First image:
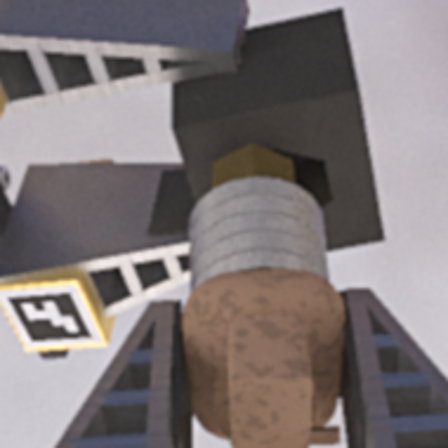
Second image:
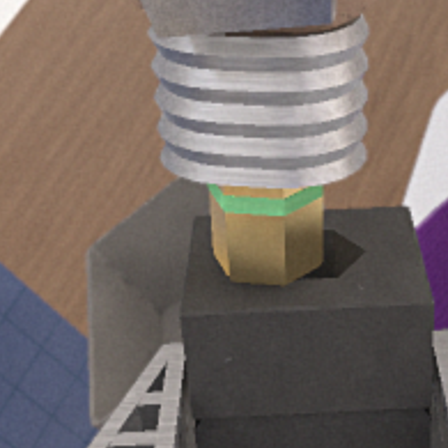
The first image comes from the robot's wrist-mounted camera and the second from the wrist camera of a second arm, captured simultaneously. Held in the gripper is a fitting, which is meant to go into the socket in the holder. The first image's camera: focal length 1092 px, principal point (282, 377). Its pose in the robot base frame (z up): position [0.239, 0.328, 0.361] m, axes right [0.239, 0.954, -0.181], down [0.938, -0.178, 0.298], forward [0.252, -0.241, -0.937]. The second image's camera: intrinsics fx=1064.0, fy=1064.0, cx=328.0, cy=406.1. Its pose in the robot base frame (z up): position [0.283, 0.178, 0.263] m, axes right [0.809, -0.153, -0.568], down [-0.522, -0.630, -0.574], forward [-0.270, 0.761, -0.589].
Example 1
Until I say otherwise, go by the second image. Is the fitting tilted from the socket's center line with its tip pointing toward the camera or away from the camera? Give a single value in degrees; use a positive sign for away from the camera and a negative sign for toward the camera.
1
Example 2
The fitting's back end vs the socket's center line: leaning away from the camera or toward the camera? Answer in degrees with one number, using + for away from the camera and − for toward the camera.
-1
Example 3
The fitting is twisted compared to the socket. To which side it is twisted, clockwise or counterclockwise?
Clockwise
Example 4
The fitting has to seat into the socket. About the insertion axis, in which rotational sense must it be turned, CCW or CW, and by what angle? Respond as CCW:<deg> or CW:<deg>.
CCW:12
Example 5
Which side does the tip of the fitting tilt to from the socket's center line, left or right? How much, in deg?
left, 2°
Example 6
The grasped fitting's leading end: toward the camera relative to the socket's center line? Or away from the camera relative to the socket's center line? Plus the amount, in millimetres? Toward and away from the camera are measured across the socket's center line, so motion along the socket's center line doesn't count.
toward, 4.1 mm
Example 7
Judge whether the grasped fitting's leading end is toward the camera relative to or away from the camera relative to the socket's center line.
toward
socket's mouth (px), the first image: (284, 189)
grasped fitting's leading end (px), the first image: (252, 177)
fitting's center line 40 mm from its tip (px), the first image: (266, 386)
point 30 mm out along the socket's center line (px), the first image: (301, 332)
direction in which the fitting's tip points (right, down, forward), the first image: [-0.06, -0.77, 0.63]
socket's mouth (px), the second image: (304, 254)
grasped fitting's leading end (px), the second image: (267, 261)
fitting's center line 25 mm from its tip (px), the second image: (259, 56)
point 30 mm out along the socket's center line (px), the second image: (291, 8)
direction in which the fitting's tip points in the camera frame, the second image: [0.00, 0.82, 0.58]
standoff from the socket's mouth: 1.3 mm
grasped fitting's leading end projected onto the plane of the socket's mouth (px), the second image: (268, 271)
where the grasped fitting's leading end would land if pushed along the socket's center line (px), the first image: (251, 172)
